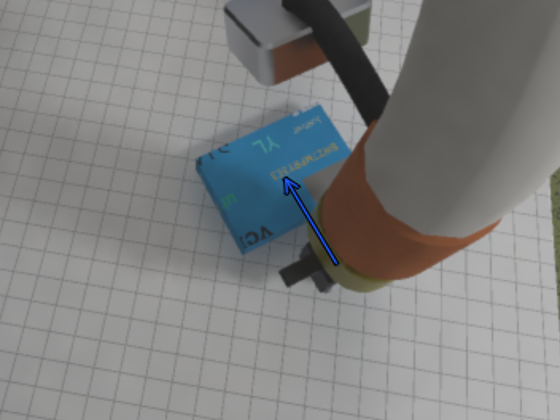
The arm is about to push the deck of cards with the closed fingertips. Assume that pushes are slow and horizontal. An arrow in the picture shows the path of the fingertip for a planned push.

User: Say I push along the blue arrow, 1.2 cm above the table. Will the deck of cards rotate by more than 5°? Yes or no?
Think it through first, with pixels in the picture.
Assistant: The push goes from (336, 263) to (285, 179).
In the picture, it goes mostly up.
The center of mass is at (281, 176).
The push's line passes through the center of mass.
Pushing up, through the center of mass, slides it with almost no turn.
Answer: No
